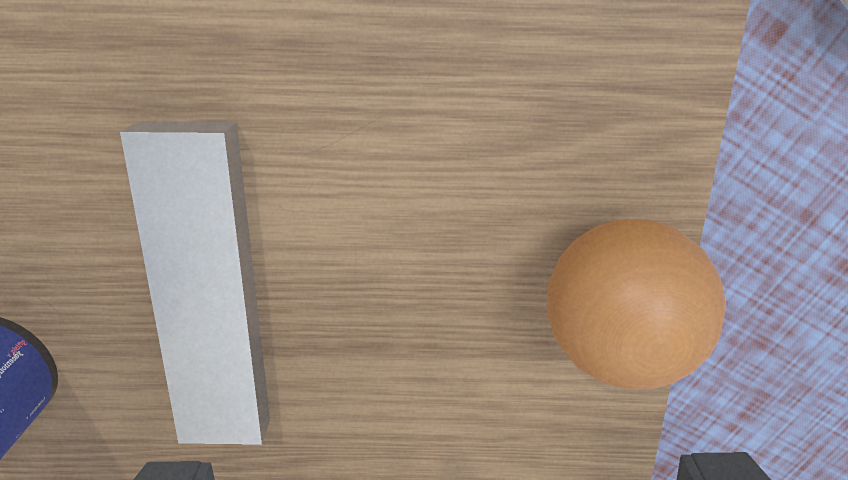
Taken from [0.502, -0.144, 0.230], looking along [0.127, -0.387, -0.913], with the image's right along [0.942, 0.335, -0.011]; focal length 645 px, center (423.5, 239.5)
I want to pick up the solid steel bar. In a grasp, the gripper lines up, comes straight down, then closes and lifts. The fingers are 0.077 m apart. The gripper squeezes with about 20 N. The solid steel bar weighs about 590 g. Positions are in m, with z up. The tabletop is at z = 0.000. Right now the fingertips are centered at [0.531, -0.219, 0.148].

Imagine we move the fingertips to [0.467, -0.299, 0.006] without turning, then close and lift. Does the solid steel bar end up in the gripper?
Yes

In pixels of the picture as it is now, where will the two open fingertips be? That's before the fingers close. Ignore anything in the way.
[125, 320] and [314, 316]

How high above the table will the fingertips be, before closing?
0.006 m

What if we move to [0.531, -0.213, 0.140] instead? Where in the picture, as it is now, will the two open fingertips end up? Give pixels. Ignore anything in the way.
[236, 424] and [679, 417]

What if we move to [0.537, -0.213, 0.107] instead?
[302, 333] and [650, 326]

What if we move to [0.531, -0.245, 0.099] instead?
[253, 410] and [559, 405]

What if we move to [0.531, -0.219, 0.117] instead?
[260, 373] and [625, 366]
